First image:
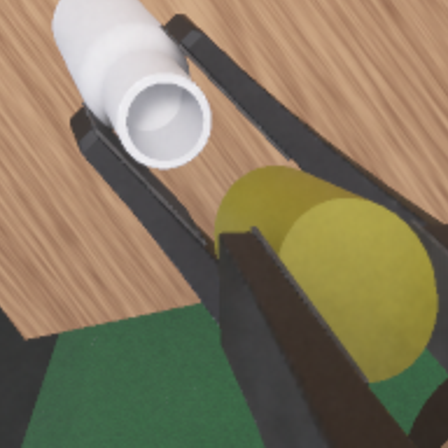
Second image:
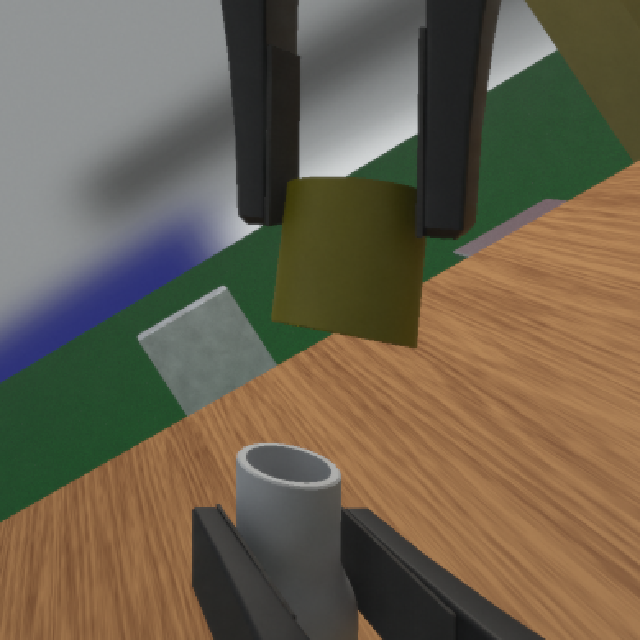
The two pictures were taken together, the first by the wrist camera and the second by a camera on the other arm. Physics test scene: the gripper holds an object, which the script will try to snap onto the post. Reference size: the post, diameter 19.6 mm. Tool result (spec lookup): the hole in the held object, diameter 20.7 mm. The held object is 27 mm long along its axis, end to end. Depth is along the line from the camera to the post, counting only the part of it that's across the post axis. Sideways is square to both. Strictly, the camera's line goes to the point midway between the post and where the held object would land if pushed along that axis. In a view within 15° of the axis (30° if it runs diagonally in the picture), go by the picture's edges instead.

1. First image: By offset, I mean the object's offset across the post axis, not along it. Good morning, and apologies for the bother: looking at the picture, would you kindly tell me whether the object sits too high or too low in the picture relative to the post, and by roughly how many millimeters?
Too low, by 8.4 mm
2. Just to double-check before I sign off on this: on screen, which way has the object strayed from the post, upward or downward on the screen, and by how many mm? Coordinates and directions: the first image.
Downward, 8.4 mm
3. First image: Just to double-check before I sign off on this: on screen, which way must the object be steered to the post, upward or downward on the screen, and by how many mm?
Upward, 8.4 mm
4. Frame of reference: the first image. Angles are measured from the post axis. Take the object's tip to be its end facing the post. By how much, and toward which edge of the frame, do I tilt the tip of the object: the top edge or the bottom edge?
14° toward the top edge
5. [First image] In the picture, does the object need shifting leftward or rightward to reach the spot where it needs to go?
It needs shifting leftward.
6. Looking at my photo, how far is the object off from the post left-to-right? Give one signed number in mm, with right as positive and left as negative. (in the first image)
+11.8 mm
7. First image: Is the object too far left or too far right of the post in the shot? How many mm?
Right, 11.8 mm
